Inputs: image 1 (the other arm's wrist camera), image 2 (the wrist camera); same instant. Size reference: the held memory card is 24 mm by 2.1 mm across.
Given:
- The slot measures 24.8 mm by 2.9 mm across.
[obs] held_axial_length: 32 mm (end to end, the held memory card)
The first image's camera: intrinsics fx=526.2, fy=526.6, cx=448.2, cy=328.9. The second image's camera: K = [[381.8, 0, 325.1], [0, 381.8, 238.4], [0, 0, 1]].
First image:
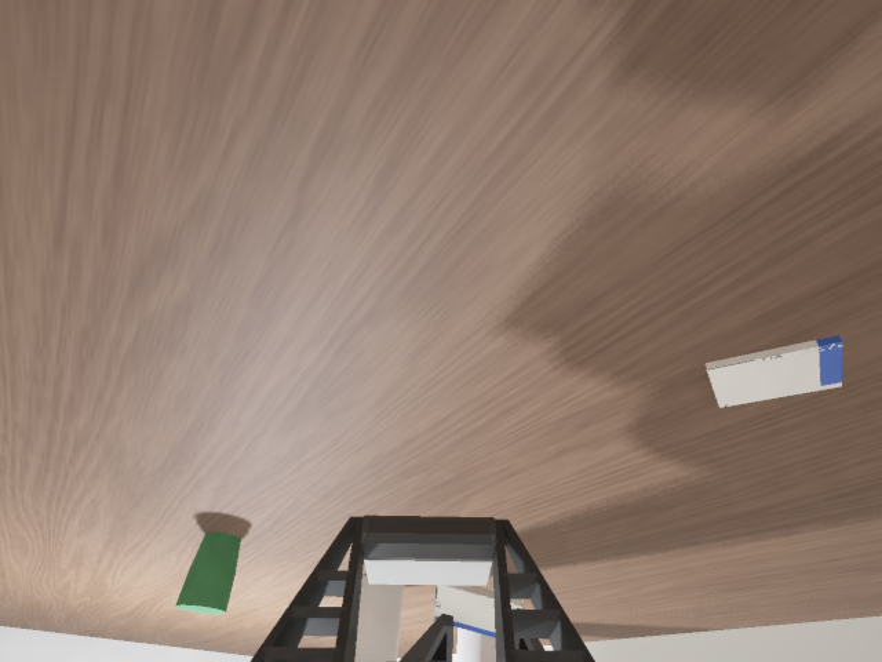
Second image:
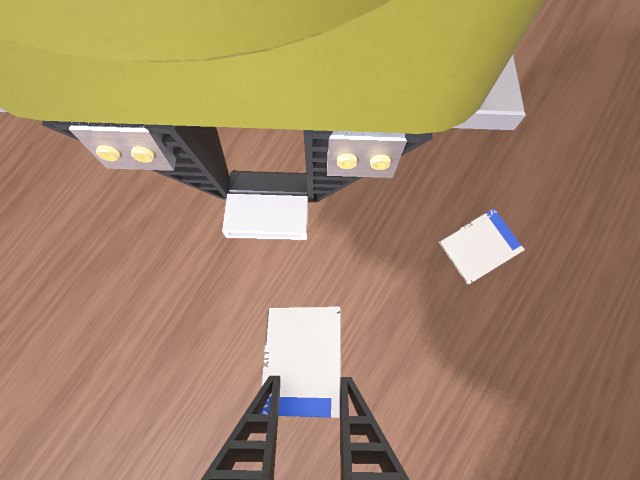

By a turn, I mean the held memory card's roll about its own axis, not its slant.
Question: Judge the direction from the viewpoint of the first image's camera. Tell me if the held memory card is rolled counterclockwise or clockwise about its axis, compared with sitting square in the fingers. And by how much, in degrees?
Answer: Clockwise, 14 degrees
